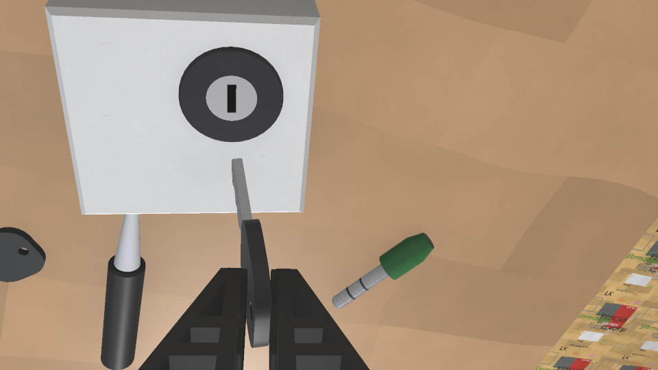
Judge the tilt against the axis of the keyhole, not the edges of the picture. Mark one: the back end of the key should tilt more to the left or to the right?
left

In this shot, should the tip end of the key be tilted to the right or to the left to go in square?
It should be tilted to the right.

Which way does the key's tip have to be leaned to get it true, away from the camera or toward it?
Away

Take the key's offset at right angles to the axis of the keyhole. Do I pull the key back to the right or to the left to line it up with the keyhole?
left

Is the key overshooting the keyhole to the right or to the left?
right
